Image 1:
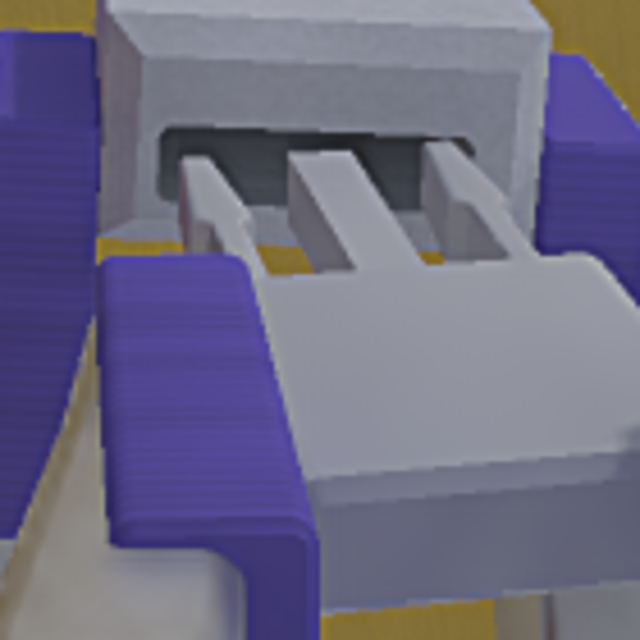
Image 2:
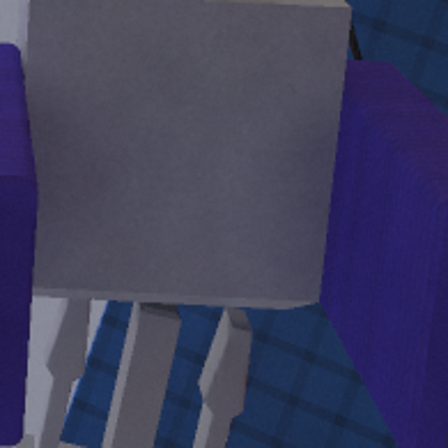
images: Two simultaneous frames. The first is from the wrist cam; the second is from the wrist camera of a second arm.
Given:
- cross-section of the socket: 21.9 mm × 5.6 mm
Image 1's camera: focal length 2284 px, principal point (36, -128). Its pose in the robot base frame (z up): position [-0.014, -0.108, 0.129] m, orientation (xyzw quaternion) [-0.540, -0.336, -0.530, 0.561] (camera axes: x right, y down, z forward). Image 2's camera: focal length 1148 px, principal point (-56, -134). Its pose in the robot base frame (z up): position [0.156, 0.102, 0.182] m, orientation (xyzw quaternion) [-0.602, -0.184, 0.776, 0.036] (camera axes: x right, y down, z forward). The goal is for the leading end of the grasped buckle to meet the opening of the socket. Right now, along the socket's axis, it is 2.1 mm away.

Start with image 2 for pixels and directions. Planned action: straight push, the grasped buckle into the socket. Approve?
No. Tilt the grasped buckle's rear end 7.4° to the right and 6.9° further from the camera, pivoting on its leading end. Turn it 3.4° clockwise, as seen from its rear end. Then push it straight in.
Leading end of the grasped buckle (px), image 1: (316, 182)
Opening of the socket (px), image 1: (314, 170)
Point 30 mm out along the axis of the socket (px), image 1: (374, 344)
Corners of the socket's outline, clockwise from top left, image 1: (159, 124), (475, 138), (469, 215), (155, 201)
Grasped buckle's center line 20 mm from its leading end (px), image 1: (400, 323)
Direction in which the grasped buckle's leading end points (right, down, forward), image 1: [-0.14, -0.29, 0.95]
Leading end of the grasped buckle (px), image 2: (159, 301)
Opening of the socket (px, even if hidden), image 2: (159, 281)
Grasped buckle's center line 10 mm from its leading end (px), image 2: (139, 388)
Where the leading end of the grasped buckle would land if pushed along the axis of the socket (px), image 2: (161, 282)
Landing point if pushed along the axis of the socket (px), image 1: (312, 172)
